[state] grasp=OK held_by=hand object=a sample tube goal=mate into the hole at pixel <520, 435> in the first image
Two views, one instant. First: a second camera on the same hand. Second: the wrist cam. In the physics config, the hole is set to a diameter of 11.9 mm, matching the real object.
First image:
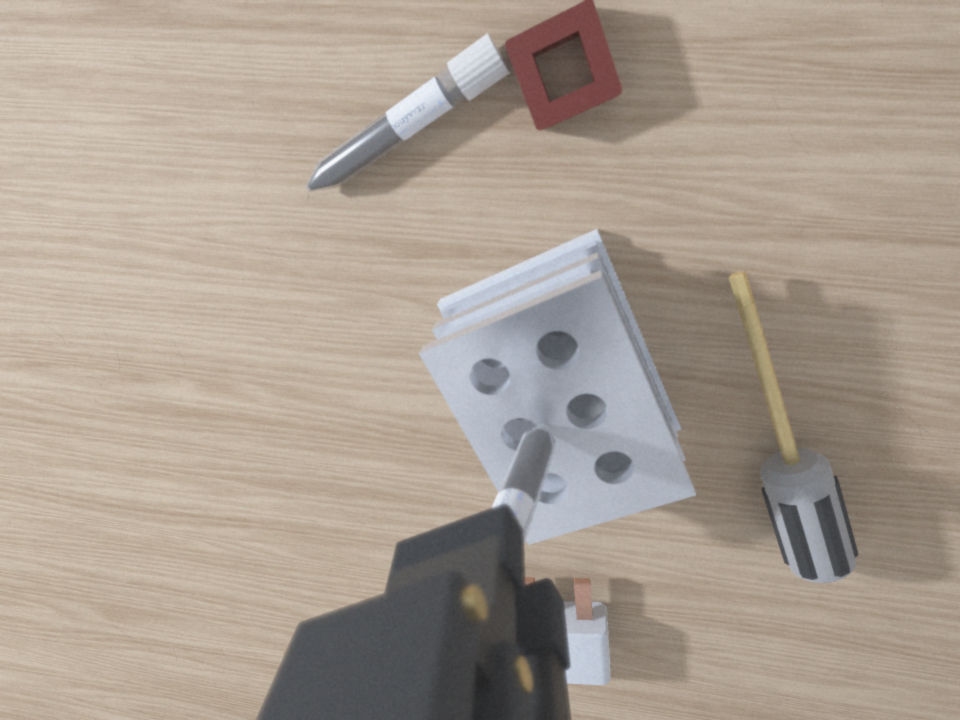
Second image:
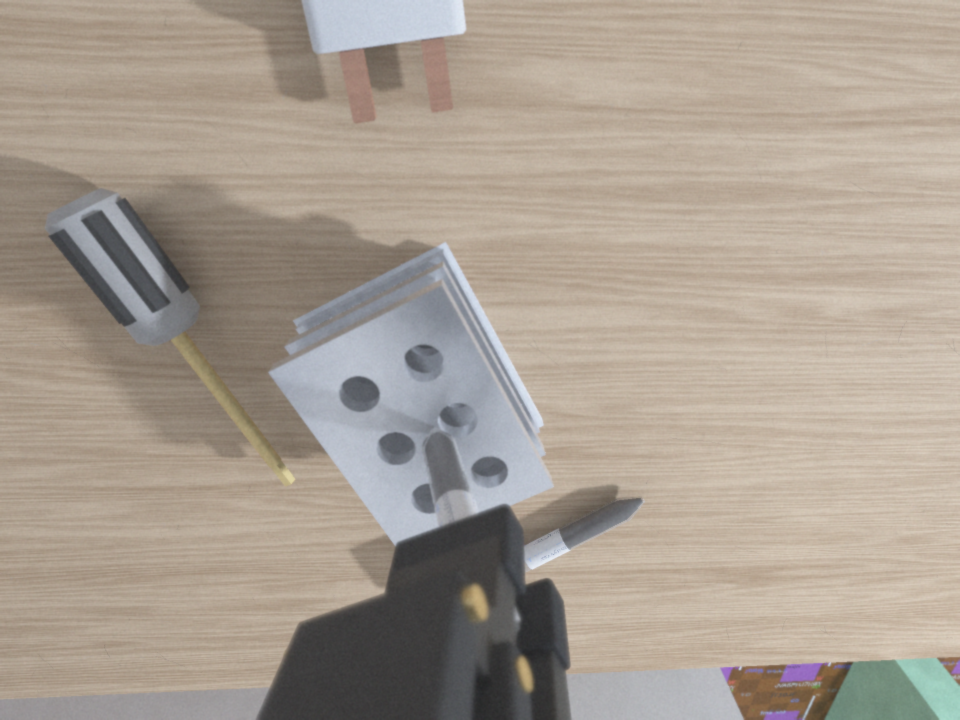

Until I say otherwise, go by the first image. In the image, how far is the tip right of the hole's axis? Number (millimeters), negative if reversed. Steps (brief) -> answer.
Tip at (544, 427), hole at (520, 435)
Gap along the axis ≈ 0.3 mm
Pushed straight in, it lands at (544, 426)
Its miss has a component of 22.9 px right
Scale that way ≈ 3.35 px/mm
Offset = 22.9 / 3.35 = 6.8 mm
=> +6.8
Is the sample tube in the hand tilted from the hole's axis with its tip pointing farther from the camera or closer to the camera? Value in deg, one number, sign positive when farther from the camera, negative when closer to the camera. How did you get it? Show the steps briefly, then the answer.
Tip at (544, 427)
30 mm back along its center line: (521, 487)
If it were straight, that would be at (540, 489)
The difference has a component of 1.7 px farther from the camera
At about 3.2 px/mm, that's 1.7 / 3.2 = 0.5 mm
Its rear end leans asin(0.5 / 30) = 1° that way, so its tip points closer to the camera
=> -1
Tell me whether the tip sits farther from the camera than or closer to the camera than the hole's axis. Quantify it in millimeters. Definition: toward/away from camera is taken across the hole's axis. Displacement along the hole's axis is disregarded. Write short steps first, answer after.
The first image: tip at (544, 427), hole at (520, 435)
The second image: tip at (434, 431), hole at (457, 420)
Let g be the gap along the axis, d the offset away from the first image's camera, and s the offset to the right in the first image
s ≈ 6.9 mm
In the first image it looks -3.1 mm out along the axis: 0.53 g + 0.85 d - 0.03 s = -3.1
In the second image it looks 3.1 mm out along the axis: 0.5 g - 0.86 d - 0.04 s = 3.1
Solving: g = 0.4 mm, d = -3.7 mm
=> closer, 3.7 mm
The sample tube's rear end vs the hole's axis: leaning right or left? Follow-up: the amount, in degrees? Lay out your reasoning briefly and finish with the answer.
Tip at (544, 427)
30 mm back along its center line: (521, 487)
If it were straight, that would be at (540, 489)
The difference has a component of 18.9 px left
At about 3.95 px/mm, that's 18.9 / 3.95 = 4.8 mm
Its rear end leans asin(4.8 / 30) = 9° that way, so its tip points right
=> left, 9°
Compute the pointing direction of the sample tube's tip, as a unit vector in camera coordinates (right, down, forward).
[0.29, -0.42, 0.86]
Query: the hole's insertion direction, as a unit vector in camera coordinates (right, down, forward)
[0.13, -0.42, 0.90]
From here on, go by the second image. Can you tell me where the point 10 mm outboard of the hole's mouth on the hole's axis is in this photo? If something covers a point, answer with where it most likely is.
(458, 438)
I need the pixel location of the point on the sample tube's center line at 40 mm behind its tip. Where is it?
(457, 513)
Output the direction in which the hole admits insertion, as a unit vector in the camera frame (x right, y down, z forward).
[-0.04, -0.41, 0.91]
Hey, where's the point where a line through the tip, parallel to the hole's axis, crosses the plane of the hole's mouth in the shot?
(434, 430)
